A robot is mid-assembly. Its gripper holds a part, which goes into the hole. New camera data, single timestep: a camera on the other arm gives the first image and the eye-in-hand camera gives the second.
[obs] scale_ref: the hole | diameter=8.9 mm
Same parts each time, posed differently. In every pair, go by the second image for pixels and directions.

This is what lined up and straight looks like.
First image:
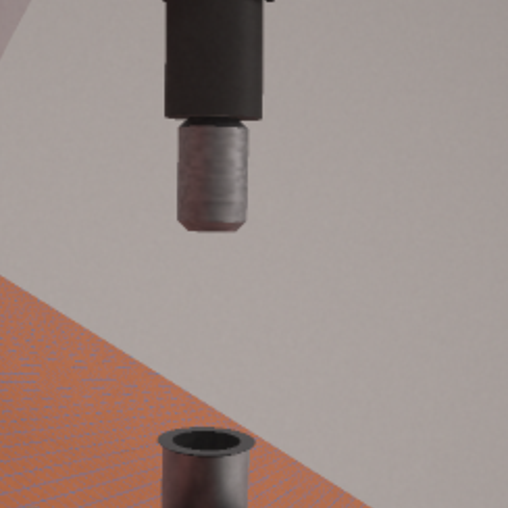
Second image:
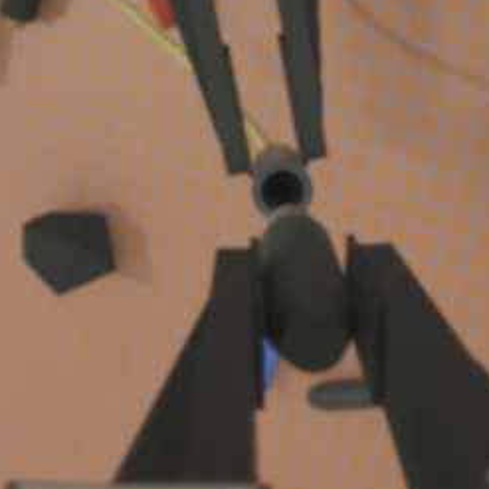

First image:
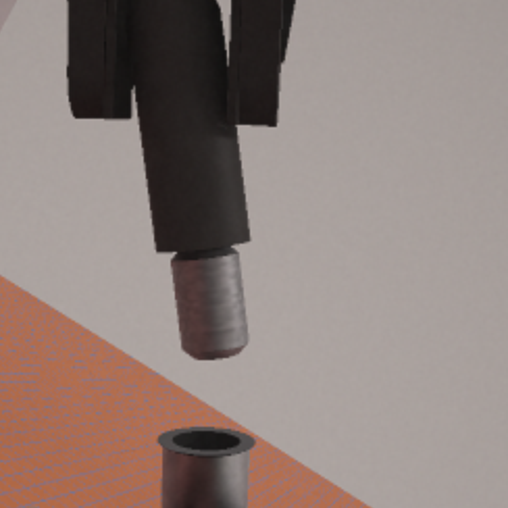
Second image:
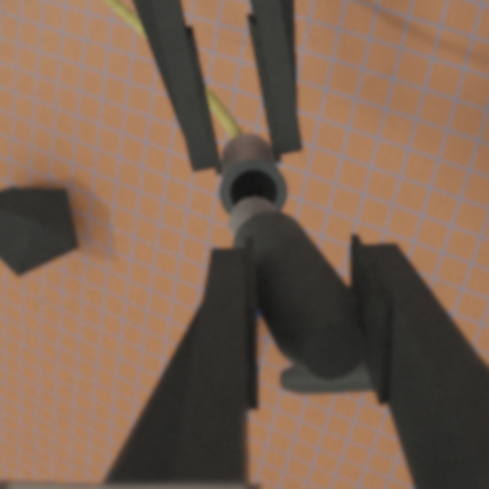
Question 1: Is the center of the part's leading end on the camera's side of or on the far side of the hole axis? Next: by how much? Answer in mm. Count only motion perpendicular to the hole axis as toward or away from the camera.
far side, 1.2 mm
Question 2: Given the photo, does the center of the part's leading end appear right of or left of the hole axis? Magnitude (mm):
left, 1.0 mm
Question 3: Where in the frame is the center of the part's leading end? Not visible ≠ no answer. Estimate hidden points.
(252, 219)
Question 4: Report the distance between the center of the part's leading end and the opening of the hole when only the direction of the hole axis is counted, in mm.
11.1 mm

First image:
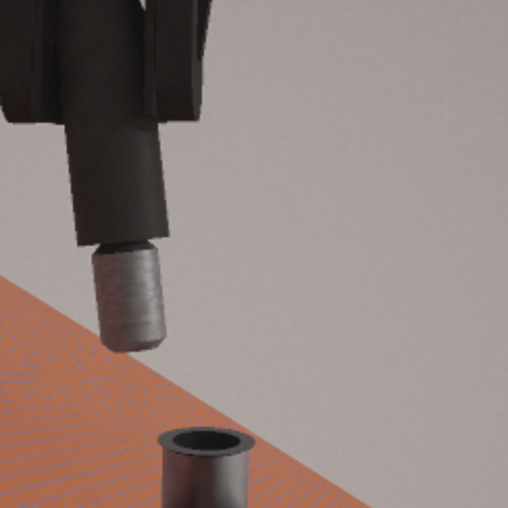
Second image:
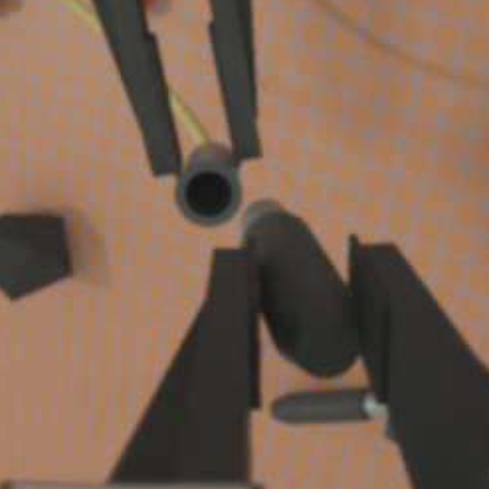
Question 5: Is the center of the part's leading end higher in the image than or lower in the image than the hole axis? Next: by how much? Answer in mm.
lower, 1.9 mm
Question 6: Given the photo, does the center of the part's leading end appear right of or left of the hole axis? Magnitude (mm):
right, 9.9 mm
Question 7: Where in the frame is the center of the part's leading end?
(263, 220)
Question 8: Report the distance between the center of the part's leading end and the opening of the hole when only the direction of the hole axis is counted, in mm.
11.2 mm

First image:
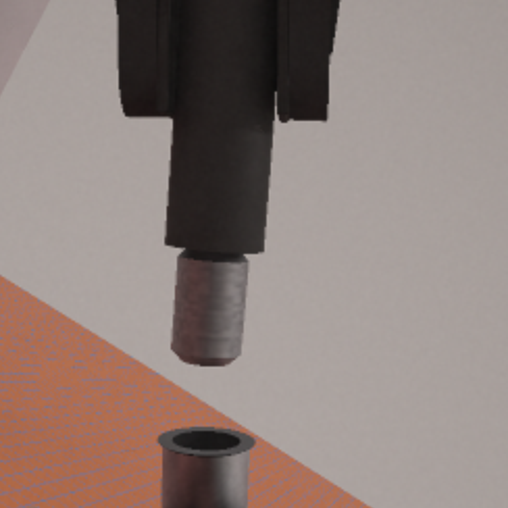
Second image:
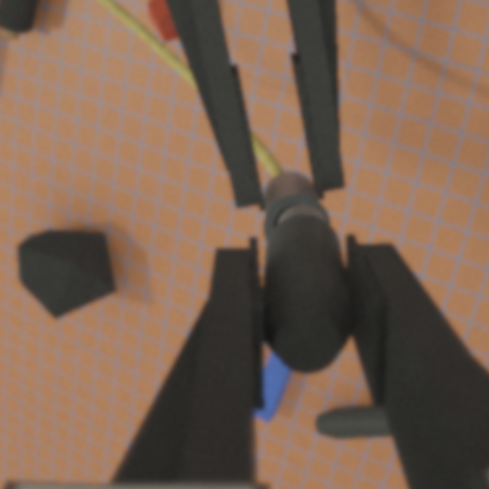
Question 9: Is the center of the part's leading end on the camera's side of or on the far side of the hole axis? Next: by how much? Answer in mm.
camera's side, 3.1 mm
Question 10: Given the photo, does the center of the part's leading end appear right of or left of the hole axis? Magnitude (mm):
right, 0.9 mm
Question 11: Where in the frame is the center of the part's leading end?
(302, 226)
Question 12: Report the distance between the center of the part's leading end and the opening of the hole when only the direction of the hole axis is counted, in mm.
11.1 mm
